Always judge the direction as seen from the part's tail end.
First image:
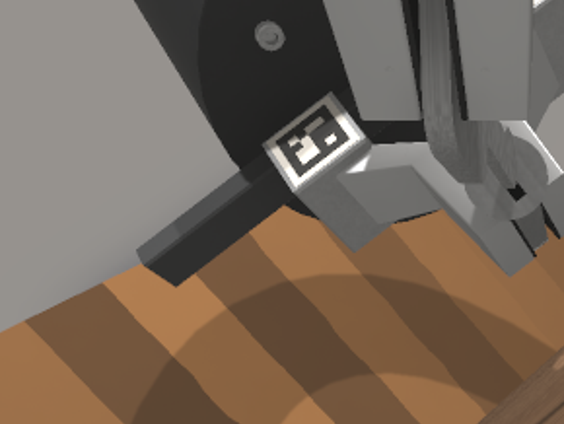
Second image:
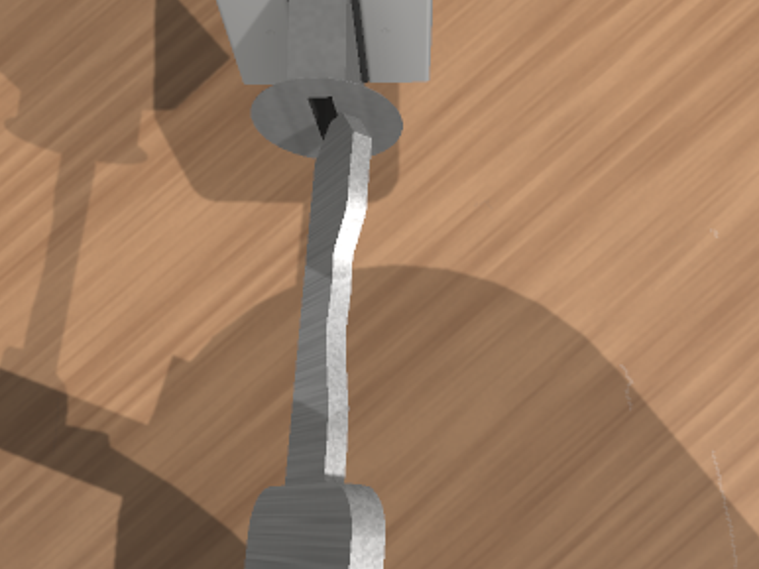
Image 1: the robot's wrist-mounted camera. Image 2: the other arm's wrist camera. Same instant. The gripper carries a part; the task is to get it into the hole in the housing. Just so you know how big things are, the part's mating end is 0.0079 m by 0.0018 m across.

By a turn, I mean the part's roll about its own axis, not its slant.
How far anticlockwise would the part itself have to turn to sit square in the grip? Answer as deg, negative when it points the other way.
0
